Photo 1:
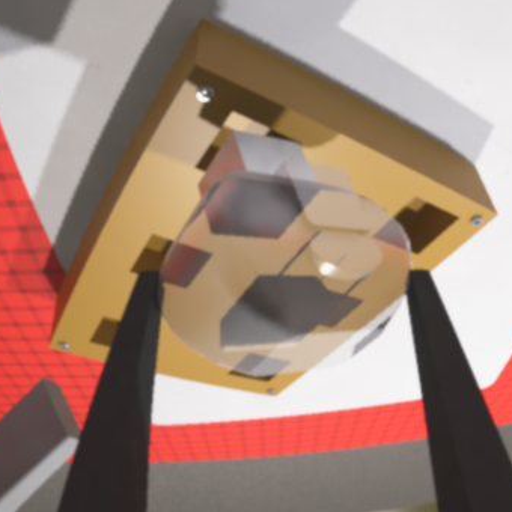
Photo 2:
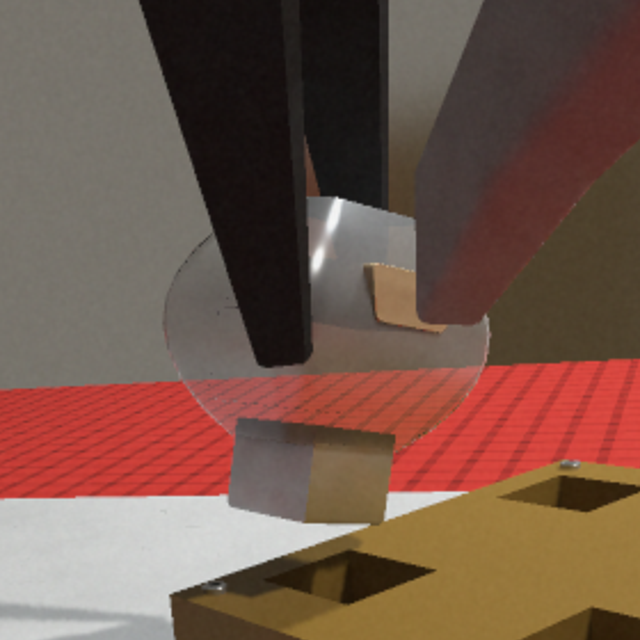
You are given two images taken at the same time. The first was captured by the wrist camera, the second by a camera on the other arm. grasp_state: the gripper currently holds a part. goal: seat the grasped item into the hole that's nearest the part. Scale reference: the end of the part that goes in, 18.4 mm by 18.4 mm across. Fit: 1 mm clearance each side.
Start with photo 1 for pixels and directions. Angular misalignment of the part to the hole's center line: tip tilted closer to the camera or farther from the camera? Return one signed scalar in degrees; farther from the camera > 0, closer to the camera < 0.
-9
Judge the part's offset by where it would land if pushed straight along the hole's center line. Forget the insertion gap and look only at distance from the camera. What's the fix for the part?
Move it away from the camera.
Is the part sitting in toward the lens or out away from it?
in
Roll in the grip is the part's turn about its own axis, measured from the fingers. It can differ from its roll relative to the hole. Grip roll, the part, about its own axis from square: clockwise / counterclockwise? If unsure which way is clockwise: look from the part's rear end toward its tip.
Clockwise
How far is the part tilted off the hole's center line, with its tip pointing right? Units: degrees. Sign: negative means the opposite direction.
-13
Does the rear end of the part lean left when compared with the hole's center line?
No
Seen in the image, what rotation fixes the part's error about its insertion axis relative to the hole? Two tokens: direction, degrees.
clockwise 2
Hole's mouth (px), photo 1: [247, 155]
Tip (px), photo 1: [247, 162]
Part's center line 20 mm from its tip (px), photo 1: [272, 230]
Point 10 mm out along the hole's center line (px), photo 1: [248, 182]
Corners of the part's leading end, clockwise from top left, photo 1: [232, 129], [296, 142], [260, 190], [199, 181]
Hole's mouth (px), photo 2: [348, 575]
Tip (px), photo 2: [304, 516]
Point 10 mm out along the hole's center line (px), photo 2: [344, 517]
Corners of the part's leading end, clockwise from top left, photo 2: [230, 507], [304, 509], [379, 525], [304, 523]
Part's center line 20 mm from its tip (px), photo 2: [319, 395]
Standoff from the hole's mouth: 10 mm
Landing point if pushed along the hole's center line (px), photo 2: [309, 574]
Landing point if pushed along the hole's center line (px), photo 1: [246, 135]
